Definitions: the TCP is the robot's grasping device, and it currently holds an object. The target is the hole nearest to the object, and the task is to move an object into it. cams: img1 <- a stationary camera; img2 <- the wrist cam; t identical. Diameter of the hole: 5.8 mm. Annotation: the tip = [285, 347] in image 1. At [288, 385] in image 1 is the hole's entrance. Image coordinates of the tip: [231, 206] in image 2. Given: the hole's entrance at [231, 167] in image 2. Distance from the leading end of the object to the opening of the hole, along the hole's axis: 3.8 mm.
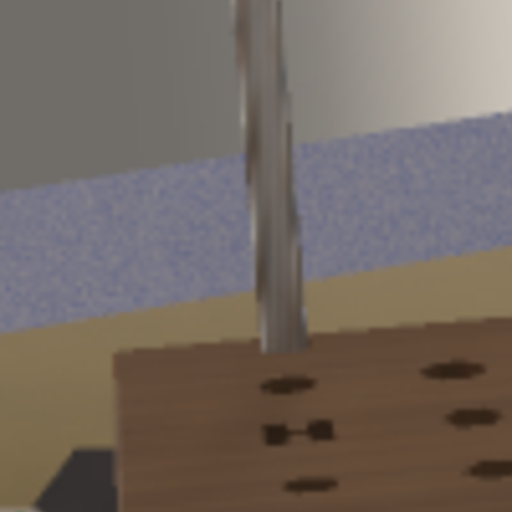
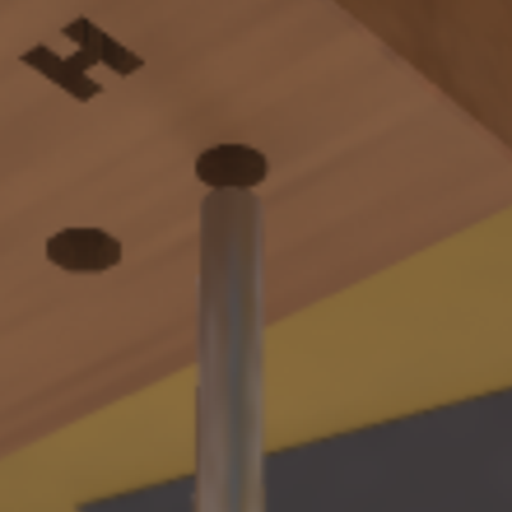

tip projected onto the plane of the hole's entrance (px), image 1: [288, 385]
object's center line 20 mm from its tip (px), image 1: [268, 150]
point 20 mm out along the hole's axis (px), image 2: [230, 385]
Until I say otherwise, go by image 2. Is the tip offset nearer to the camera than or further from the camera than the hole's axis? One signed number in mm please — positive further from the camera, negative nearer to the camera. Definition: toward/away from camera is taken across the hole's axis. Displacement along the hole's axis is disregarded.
0.0
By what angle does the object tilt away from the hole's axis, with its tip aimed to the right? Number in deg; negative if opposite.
0
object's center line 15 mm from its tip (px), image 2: [230, 371]
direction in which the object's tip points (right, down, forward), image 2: [0.01, -0.76, 0.65]
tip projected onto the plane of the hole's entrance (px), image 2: [231, 167]
